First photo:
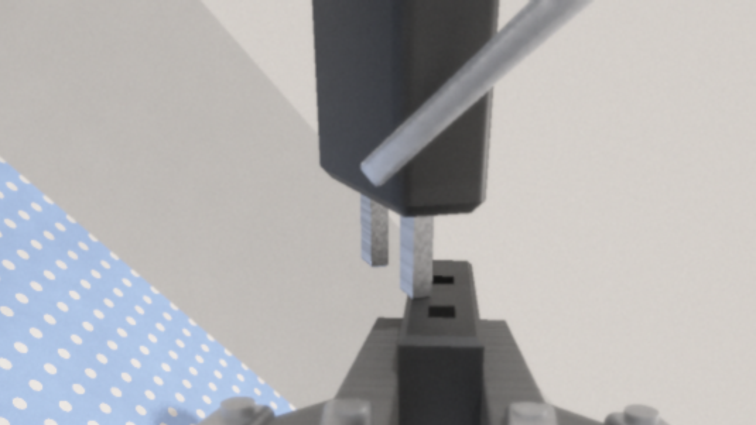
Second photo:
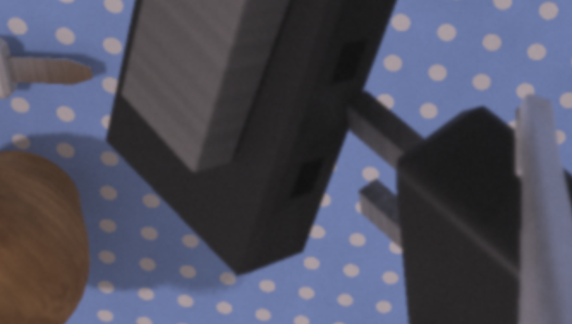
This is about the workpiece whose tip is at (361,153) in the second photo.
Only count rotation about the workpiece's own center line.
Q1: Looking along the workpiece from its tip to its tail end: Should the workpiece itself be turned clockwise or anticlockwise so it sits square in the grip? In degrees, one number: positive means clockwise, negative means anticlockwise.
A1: -27
